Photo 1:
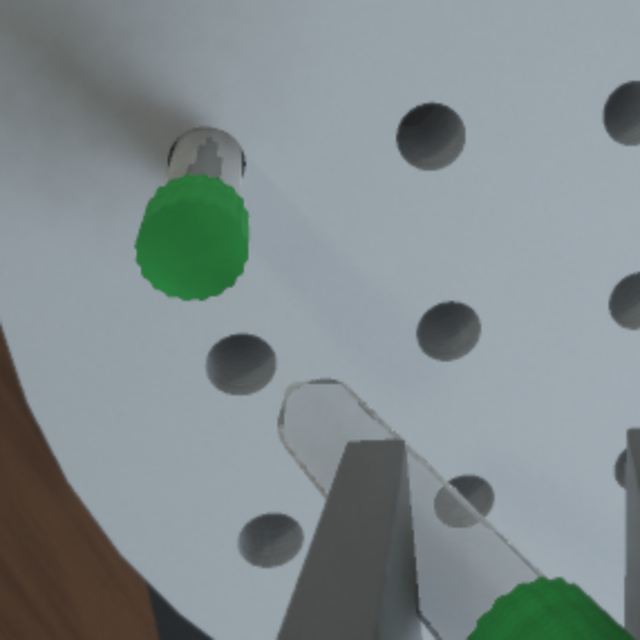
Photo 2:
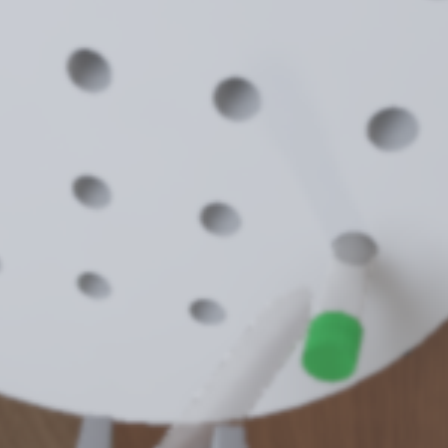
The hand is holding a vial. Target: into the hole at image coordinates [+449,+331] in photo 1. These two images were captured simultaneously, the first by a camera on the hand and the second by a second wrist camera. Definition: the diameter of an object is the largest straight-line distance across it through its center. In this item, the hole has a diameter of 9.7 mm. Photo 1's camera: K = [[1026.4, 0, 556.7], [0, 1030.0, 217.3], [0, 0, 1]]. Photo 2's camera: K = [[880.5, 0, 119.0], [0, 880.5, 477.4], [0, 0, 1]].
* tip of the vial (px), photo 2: (306, 290)

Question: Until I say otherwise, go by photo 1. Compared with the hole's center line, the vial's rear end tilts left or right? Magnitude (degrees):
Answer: right, 17°

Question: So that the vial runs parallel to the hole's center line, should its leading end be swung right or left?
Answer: right
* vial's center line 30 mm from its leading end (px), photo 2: (221, 406)
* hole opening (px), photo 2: (236, 99)
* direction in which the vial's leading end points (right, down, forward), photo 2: [0.56, -0.73, 0.40]
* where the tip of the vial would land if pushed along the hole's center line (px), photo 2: (336, 173)

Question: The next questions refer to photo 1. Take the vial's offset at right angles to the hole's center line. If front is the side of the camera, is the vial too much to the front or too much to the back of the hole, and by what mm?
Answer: Too much to the front, 14.4 mm.

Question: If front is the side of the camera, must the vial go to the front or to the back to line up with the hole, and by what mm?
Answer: To the back, 14.4 mm.
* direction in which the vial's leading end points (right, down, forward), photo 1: [-0.53, -0.22, 0.82]
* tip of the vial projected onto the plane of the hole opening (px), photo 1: (286, 279)
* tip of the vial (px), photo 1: (294, 391)

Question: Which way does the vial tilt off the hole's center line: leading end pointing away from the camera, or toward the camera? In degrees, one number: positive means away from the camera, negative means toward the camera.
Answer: 1
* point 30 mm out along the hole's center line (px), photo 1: (490, 434)
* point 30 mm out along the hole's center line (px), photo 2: (198, 202)

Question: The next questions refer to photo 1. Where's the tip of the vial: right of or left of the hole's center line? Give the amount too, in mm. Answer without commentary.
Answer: left, 20.4 mm

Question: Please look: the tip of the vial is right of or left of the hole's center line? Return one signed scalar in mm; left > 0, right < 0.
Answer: 20.4
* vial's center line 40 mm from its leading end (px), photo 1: (459, 574)

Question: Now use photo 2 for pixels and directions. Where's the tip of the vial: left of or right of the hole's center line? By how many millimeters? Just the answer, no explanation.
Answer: right, 22.9 mm
